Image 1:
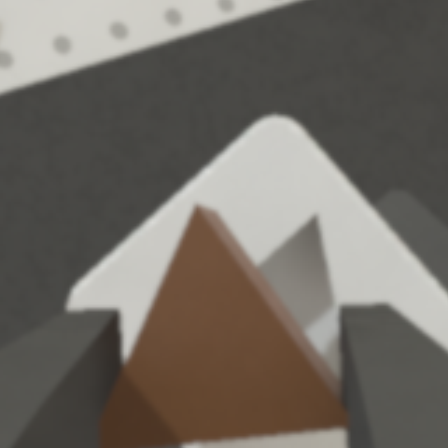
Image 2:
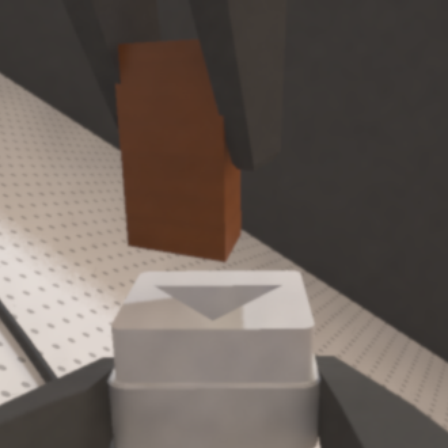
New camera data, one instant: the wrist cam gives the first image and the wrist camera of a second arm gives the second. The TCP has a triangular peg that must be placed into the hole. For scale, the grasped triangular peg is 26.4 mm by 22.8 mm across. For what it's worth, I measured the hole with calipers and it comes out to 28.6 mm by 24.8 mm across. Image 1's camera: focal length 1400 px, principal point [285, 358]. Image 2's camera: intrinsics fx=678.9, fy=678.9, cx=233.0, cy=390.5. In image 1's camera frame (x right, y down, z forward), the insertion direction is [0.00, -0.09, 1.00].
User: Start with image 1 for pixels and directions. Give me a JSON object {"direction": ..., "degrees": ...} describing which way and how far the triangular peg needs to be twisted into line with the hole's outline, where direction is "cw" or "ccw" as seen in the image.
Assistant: {"direction": "cw", "degrees": 24}
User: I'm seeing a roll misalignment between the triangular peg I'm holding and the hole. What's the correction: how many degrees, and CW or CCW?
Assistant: 24° CW
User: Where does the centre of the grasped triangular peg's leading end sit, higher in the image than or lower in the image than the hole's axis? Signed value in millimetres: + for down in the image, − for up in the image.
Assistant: -1
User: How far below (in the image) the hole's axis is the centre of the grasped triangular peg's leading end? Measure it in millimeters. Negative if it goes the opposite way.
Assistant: -1
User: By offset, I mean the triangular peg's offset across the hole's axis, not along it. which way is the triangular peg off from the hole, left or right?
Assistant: left
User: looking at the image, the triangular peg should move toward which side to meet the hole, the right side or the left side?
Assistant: the right side
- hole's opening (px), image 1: [276, 334]
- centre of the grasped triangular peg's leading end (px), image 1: [229, 335]
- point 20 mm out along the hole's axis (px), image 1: [275, 345]
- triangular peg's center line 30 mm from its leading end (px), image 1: [217, 355]
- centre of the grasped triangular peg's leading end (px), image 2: [198, 247]
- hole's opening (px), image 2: [216, 296]
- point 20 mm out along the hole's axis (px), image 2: [214, 198]
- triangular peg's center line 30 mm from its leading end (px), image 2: [192, 91]
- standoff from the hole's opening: 9 mm
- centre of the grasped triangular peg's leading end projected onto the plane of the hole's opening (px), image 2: [199, 290]
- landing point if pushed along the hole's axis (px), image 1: [233, 330]
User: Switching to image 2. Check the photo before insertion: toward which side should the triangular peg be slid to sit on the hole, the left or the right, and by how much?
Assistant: The right, 4 mm
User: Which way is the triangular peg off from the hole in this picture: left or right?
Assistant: left
